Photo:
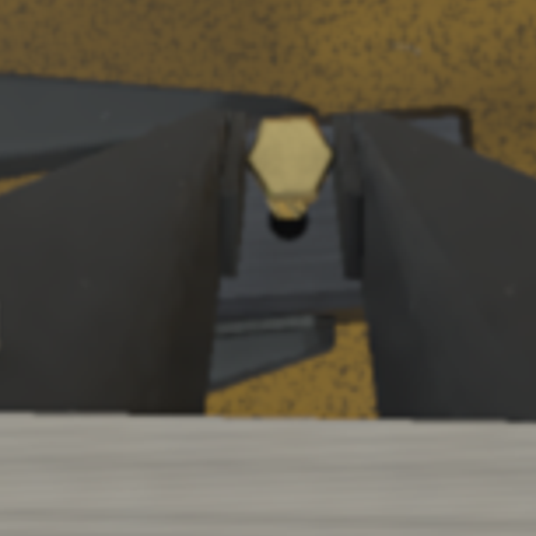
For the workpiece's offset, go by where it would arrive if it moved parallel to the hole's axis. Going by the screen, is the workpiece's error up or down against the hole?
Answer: The error is up on the screen.
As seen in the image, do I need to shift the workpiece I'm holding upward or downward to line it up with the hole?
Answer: downward
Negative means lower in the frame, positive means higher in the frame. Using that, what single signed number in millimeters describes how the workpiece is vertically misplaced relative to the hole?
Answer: +1.4 mm
